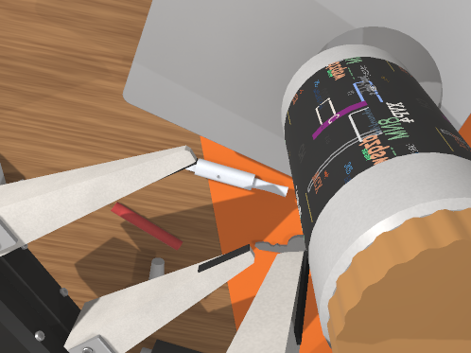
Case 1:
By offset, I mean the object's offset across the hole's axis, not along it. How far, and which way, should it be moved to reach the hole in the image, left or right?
10.1 mm right

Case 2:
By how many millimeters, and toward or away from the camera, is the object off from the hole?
3.9 mm away from the camera.

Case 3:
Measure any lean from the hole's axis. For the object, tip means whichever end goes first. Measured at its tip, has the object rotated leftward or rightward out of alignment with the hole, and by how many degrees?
Leftward, 12°

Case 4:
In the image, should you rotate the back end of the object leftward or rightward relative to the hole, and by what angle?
Leftward, 12°
